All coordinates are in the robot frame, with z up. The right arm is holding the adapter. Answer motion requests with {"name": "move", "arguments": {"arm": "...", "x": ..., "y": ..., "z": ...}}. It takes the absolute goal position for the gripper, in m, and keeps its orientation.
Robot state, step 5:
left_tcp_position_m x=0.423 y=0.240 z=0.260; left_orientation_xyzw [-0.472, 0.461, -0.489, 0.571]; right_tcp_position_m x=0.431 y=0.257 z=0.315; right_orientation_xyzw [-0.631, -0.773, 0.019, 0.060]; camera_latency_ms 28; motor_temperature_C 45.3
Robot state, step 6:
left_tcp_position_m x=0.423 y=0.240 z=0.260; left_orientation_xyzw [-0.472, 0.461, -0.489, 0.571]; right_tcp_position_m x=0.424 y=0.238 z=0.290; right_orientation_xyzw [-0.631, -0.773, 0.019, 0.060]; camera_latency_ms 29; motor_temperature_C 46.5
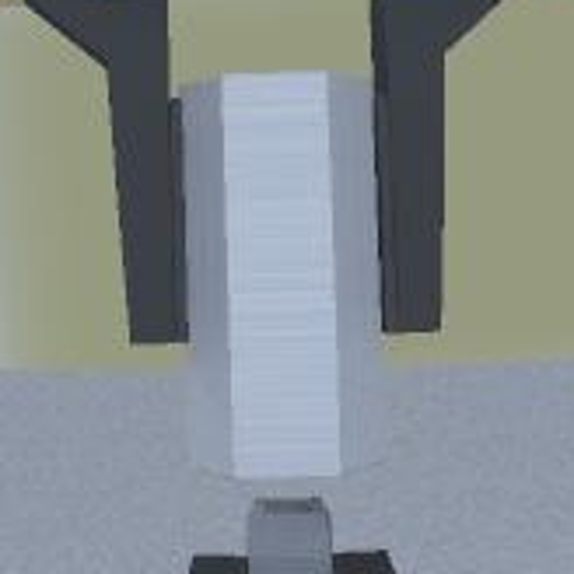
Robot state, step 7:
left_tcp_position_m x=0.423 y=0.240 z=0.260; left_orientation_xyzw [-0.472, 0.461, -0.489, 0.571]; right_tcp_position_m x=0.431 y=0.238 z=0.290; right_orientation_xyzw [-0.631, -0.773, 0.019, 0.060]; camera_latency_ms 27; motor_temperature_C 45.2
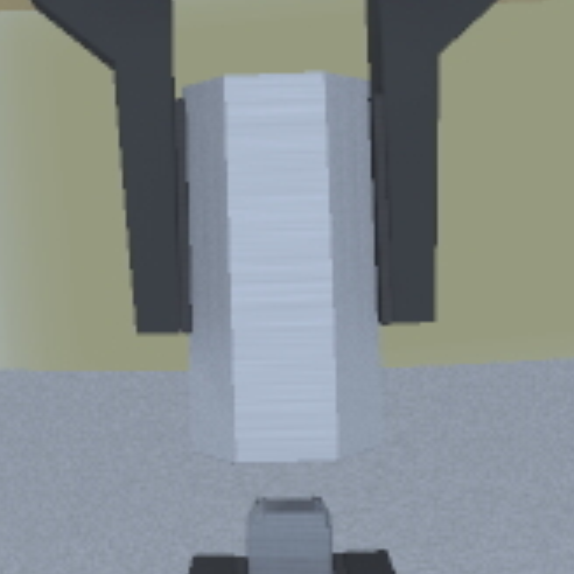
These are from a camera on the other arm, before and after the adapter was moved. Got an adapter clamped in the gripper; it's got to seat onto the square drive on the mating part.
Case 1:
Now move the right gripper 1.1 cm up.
{"name": "move", "arguments": {"arm": "right", "x": 0.431, "y": 0.238, "z": 0.301}}
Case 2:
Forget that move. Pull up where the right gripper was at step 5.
x=0.431 y=0.257 z=0.315
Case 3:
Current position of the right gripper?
x=0.431 y=0.238 z=0.290
